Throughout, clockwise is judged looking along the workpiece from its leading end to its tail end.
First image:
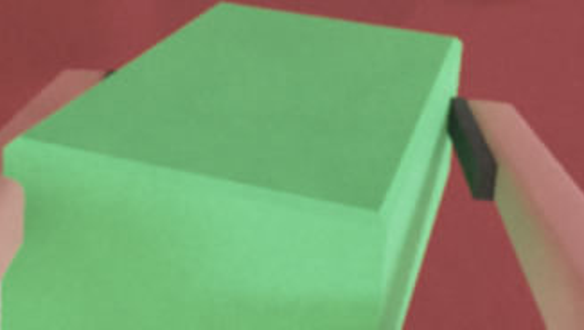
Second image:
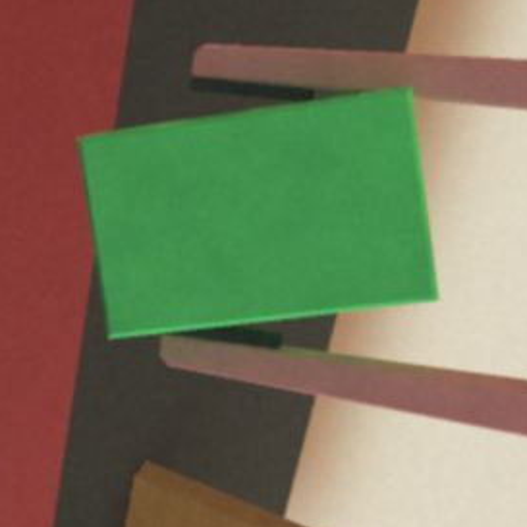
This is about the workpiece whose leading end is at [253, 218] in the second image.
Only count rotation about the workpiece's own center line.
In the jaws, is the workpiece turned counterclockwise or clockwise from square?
counterclockwise

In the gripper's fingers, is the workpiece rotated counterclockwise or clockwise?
counterclockwise
